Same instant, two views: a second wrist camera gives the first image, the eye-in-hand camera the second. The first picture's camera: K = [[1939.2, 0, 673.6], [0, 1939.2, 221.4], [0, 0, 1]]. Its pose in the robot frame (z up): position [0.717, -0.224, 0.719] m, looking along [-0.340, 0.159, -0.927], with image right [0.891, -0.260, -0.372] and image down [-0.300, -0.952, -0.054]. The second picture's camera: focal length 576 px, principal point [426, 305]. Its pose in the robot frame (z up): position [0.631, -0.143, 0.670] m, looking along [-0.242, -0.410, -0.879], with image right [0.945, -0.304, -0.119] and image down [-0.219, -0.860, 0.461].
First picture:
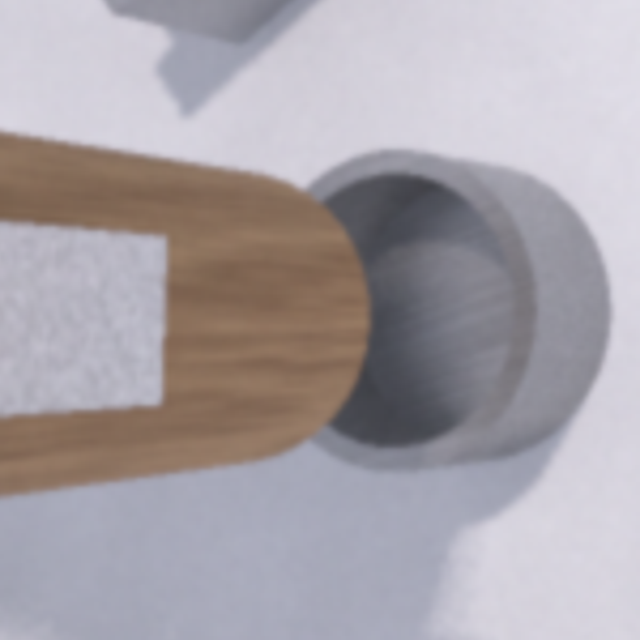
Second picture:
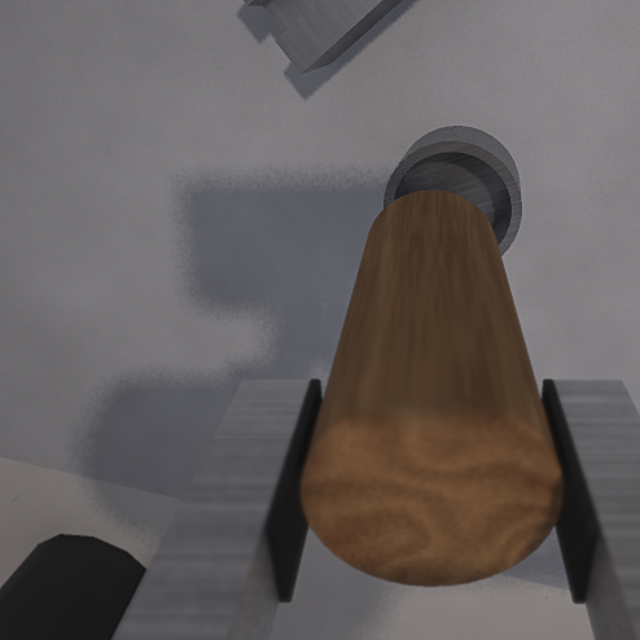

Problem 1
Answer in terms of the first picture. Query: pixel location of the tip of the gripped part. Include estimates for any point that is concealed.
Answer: [234, 317]

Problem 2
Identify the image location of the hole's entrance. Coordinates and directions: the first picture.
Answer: [391, 310]

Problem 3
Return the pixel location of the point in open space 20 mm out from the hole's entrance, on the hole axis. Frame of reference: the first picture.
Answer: [299, 307]

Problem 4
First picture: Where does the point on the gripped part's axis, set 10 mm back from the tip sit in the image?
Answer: [187, 316]

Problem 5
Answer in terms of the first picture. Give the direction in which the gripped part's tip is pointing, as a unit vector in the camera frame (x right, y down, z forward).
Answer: [0.27, 0.05, 0.96]

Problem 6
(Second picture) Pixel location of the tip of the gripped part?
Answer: [431, 254]

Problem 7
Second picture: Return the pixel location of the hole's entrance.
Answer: [451, 211]

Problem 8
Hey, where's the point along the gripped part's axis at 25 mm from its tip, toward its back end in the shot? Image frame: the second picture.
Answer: [431, 302]

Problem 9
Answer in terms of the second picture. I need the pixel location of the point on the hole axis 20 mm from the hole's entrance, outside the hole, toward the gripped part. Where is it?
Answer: [445, 237]

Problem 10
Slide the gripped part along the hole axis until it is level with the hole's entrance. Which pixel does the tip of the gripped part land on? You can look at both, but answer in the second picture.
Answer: [442, 215]

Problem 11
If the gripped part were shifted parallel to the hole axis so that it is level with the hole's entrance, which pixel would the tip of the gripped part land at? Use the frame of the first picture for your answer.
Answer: [373, 319]

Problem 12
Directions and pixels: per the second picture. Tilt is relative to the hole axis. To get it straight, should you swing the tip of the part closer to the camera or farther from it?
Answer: closer

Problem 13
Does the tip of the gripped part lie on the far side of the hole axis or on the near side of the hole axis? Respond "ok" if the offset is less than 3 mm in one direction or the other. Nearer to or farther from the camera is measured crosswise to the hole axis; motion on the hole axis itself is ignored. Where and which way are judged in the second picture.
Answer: ok

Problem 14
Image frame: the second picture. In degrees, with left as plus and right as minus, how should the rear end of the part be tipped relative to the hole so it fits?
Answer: +6°

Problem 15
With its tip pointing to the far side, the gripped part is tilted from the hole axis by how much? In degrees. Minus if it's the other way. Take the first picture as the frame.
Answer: 6
